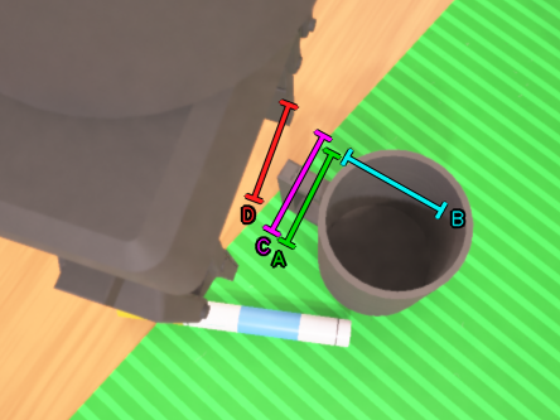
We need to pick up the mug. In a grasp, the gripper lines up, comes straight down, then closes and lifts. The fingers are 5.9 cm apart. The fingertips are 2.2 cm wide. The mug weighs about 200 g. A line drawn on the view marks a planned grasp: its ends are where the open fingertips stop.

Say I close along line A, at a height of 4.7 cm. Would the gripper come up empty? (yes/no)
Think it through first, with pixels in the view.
Open fingertips: (286, 243) and (331, 153)
Way in: clear.
The fingers overlap it by 2.9 cm from their tips.
Width at the pads: 1.7 cm
Once gripped, the pads press on it head-on.
Weight: about 200 g
Center of mass: (373, 239), 4.6 cm horizontally from the middle of where it's gripped
The pads can hold that.
Answer: no
